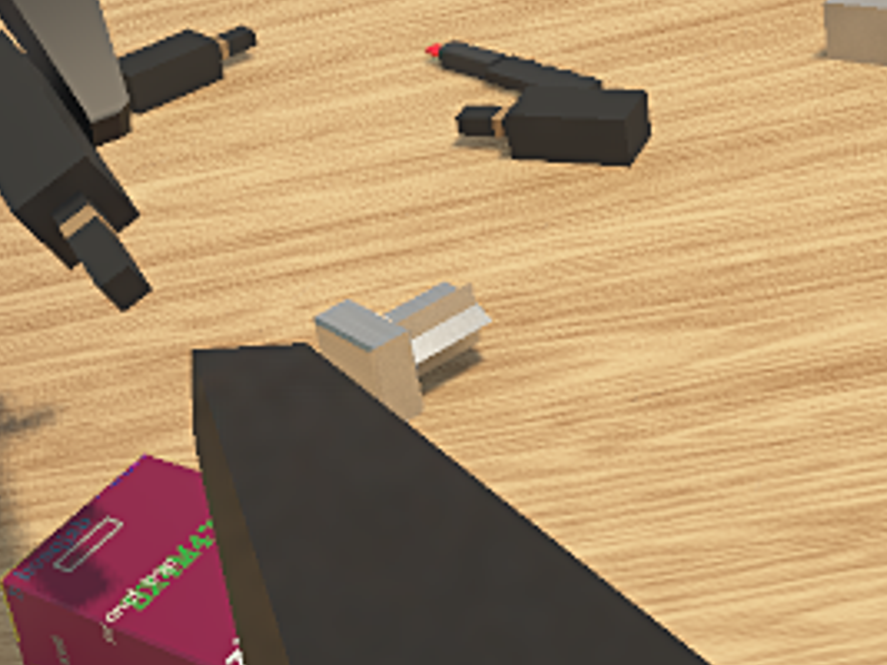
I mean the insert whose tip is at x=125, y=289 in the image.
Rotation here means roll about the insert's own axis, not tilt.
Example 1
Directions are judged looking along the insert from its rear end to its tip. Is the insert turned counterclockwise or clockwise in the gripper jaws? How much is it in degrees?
clockwise, 25°
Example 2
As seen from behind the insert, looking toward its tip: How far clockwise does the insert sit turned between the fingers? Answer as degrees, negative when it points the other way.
25
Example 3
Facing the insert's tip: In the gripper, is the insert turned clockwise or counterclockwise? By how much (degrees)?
counterclockwise, 25°
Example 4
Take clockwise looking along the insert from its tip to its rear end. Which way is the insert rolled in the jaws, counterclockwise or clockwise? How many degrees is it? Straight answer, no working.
counterclockwise, 25°
